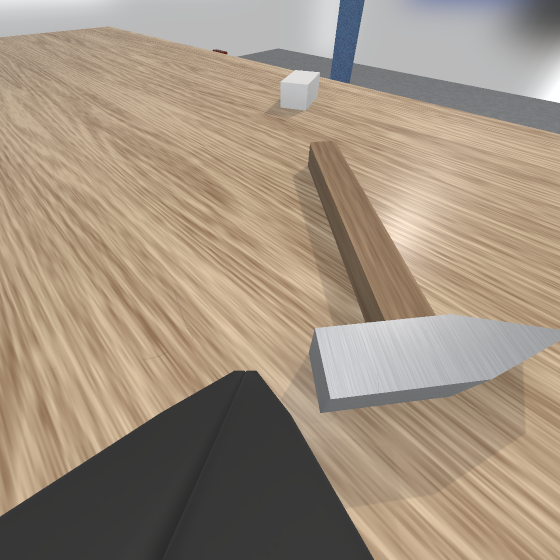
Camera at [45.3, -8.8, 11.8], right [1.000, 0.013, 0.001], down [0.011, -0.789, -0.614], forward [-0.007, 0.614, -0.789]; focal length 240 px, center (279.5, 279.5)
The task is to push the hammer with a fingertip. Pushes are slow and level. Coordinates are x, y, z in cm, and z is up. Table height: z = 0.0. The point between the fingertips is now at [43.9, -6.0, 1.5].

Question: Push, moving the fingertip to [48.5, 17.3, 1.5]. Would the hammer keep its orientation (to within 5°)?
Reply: Yes
